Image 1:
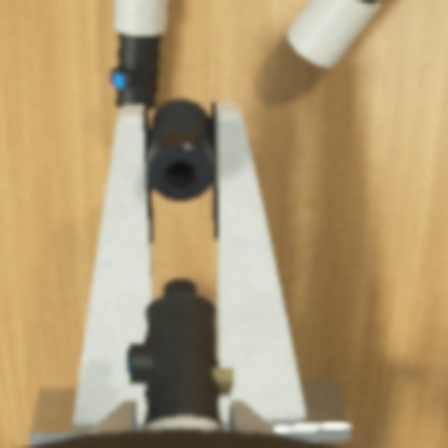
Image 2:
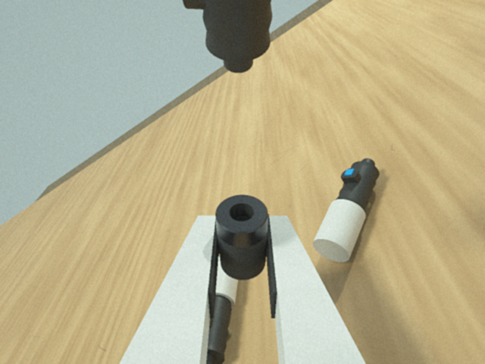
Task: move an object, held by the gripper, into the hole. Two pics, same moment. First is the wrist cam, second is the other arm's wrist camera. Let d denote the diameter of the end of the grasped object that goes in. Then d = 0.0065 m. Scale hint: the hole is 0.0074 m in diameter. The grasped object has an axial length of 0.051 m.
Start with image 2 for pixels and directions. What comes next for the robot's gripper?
Swing the object's tail end 16.2° away from the camera, pivoting on its tip. Shift the object 3 mm toward the camera. Then push it straight in.
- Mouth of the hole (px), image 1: (180, 174)
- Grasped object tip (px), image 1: (180, 287)
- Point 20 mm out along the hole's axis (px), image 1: (180, 224)
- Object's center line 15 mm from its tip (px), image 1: (181, 357)
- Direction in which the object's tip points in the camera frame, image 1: [-0.02, -0.80, 0.60]
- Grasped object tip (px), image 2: (238, 63)
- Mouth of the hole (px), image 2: (241, 212)
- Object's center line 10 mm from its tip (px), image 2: (237, 21)
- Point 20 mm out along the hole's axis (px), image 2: (240, 158)
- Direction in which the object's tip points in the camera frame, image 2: [0.00, 0.53, 0.85]
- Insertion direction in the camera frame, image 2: [0.02, 0.74, 0.67]
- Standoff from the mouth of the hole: 44 mm
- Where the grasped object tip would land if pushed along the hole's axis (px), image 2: (242, 205)
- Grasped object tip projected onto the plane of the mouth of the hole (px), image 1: (180, 164)
